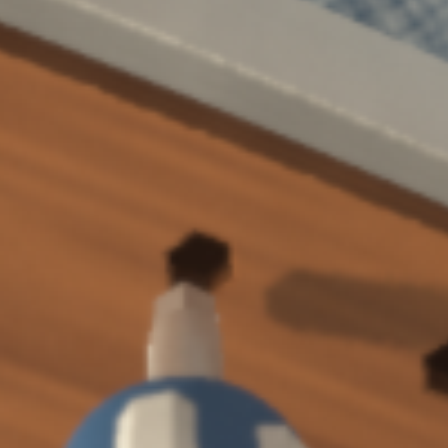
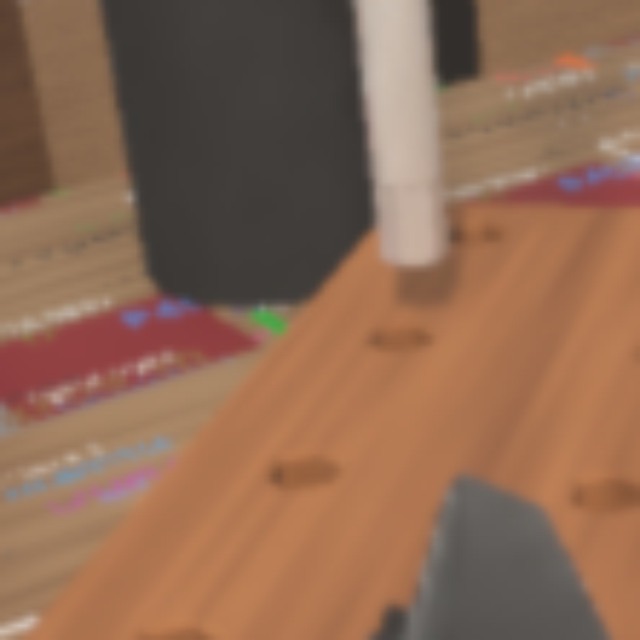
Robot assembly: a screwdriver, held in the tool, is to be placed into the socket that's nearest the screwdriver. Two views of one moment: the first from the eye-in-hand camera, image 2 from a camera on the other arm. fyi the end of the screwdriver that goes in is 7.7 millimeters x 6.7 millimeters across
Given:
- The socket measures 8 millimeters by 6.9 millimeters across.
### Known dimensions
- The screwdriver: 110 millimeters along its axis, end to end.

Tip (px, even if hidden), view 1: x=185, y=313
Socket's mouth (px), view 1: x=201, y=266
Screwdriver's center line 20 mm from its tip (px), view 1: x=185, y=375
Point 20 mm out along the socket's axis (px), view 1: x=202, y=320
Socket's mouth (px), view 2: x=401, y=336
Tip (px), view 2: x=415, y=257
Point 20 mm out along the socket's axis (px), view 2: x=385, y=173
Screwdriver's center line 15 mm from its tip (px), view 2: x=403, y=130
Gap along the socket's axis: 10.3 mm
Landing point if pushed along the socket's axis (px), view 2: x=422, y=339
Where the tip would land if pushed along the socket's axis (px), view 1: x=186, y=285

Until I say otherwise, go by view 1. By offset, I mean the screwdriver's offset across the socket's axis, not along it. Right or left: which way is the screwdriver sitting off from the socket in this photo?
left

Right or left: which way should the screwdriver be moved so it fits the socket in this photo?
right

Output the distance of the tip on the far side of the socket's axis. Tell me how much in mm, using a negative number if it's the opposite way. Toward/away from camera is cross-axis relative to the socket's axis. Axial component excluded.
2.4

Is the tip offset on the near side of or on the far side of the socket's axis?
Far side

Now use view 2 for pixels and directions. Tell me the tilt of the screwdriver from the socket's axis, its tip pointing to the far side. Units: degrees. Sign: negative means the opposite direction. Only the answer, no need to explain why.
0

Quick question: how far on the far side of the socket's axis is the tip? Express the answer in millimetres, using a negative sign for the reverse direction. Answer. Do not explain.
-1.7

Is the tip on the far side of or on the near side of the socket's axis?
Near side
